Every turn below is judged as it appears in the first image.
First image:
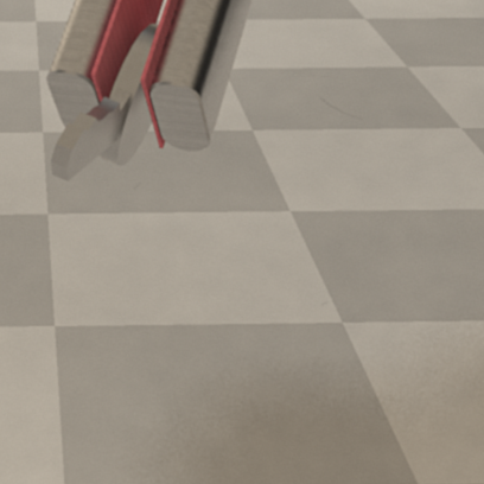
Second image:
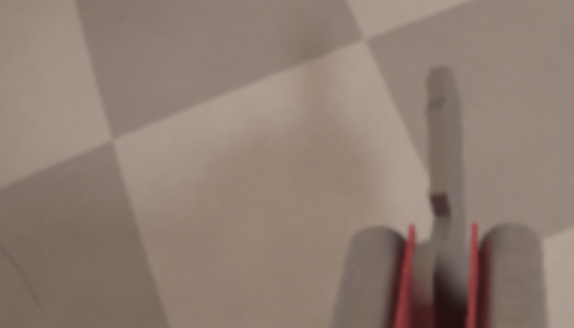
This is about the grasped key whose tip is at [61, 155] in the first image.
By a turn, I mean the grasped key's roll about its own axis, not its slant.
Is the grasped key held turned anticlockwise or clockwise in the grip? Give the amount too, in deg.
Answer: 15° clockwise

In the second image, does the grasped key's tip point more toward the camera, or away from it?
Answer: away
